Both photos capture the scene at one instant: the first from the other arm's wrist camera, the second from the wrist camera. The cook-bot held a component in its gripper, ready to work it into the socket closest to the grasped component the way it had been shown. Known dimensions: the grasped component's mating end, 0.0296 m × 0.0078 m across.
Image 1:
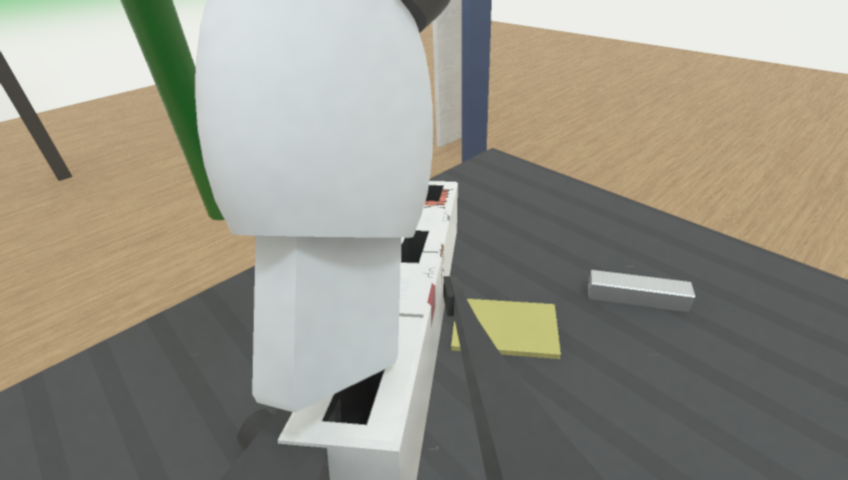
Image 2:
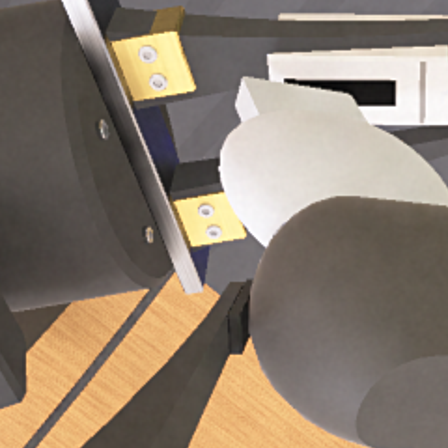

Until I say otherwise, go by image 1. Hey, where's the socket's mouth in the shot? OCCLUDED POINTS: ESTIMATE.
(365, 369)
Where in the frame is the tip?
(335, 380)
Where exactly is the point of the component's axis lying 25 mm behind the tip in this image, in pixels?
(339, 235)
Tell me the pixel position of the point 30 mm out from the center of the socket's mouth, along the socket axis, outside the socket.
(355, 229)
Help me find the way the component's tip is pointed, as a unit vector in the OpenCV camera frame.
[-0.03, 1.00, 0.02]
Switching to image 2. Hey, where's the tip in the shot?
(293, 97)
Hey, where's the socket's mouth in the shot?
(341, 92)
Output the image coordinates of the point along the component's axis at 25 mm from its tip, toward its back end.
(318, 145)
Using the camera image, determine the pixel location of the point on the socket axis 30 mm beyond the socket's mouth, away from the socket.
(332, 153)
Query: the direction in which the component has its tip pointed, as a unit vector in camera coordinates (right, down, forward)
[-0.35, -0.57, 0.75]
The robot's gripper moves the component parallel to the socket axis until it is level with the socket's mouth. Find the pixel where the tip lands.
(296, 86)
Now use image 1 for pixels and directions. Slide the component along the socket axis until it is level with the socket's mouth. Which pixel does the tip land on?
(338, 410)
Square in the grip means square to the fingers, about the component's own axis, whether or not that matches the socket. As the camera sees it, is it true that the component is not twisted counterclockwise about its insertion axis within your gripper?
Yes
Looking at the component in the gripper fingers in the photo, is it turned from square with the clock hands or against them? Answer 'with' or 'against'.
with
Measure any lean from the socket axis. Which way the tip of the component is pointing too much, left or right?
It points too much to the left.
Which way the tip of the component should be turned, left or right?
It should be turned to the right.
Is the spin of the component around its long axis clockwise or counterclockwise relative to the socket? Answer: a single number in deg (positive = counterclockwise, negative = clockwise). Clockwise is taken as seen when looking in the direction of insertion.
-20
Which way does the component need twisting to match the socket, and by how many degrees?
Counterclockwise, 20°
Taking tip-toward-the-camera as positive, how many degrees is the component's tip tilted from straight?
20 degrees
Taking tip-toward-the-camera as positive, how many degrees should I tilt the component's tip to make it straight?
-20 degrees
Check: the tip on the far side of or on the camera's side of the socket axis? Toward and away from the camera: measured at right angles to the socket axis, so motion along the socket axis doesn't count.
camera's side
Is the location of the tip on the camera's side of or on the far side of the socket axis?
camera's side
